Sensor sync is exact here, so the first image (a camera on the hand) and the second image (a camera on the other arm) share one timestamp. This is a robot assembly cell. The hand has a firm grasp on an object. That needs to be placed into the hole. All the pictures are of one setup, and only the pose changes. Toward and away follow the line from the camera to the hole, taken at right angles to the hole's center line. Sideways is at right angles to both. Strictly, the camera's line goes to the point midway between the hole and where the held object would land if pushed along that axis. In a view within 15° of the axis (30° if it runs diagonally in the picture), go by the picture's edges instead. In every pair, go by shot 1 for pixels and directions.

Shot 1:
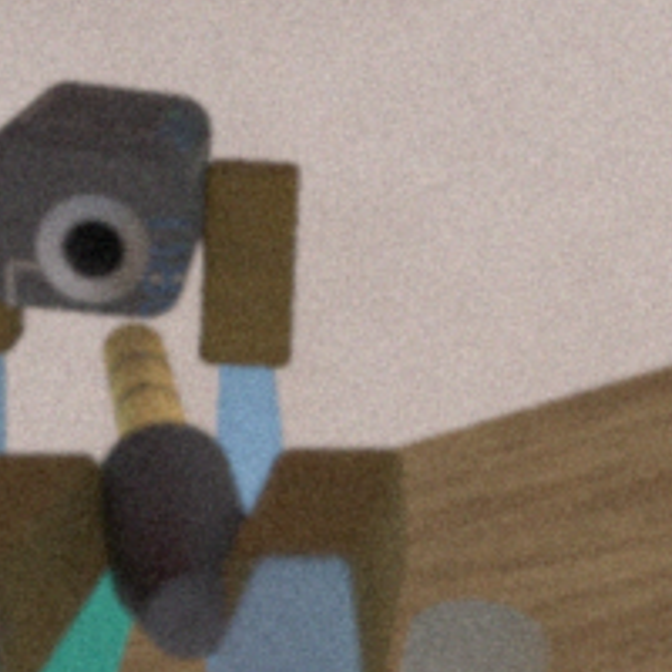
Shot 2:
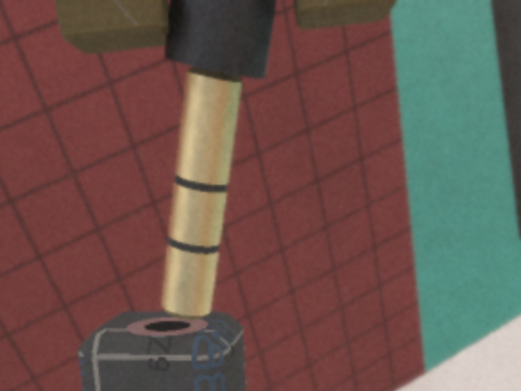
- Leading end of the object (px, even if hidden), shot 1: [132, 347]

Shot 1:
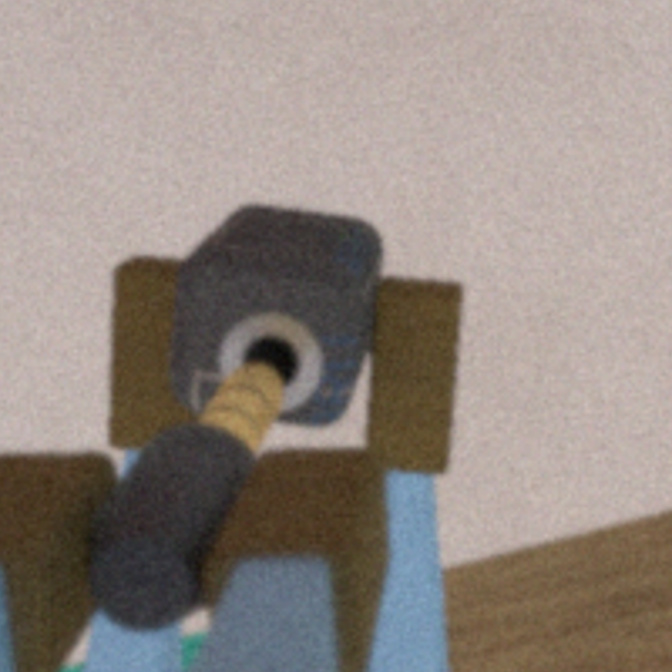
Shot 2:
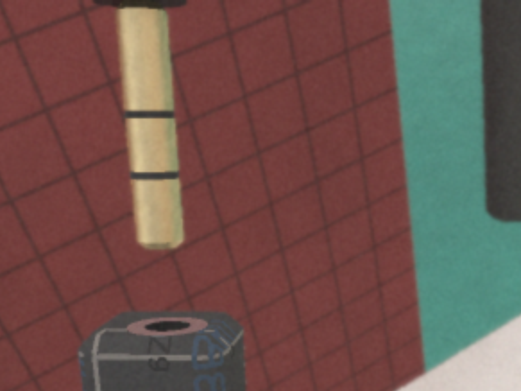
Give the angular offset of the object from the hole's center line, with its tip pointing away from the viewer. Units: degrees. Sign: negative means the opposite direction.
0
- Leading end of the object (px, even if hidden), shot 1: [255, 390]

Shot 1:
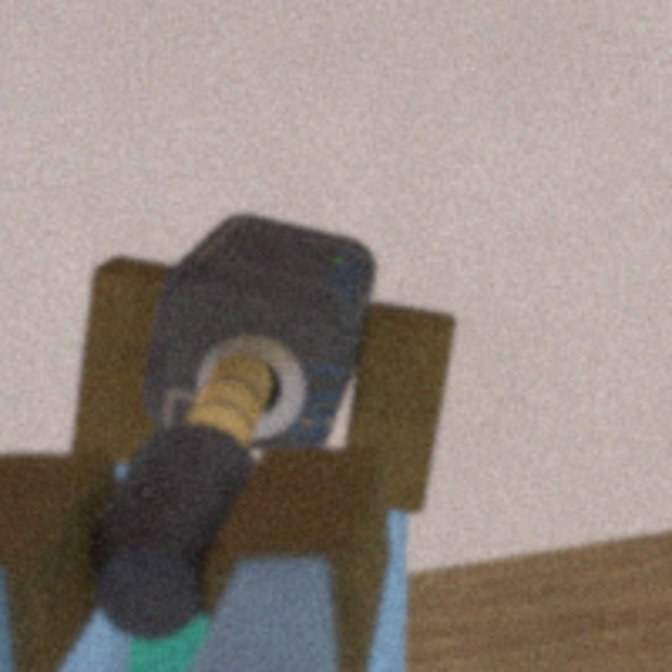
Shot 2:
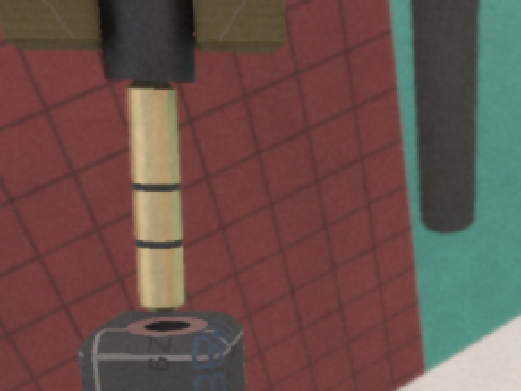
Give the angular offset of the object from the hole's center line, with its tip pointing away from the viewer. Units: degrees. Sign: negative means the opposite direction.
-1
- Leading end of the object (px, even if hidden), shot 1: [241, 379]

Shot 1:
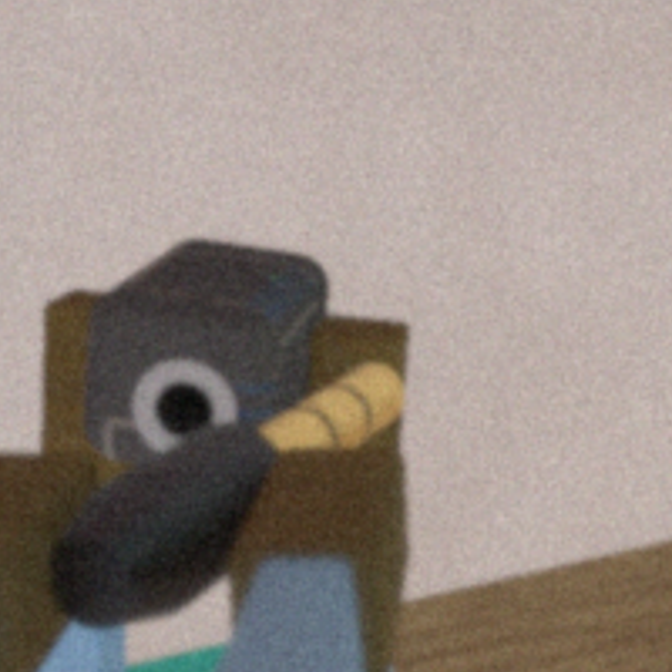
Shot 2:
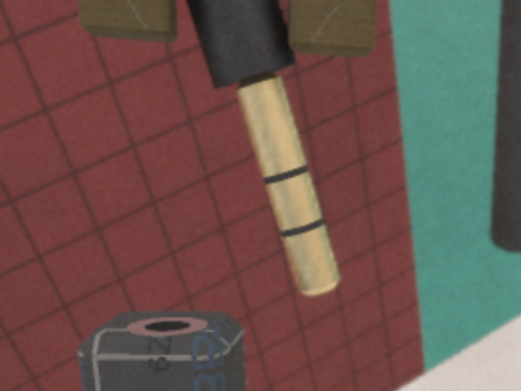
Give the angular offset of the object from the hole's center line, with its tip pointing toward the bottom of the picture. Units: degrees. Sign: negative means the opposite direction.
-1
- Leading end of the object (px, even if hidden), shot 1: [380, 390]
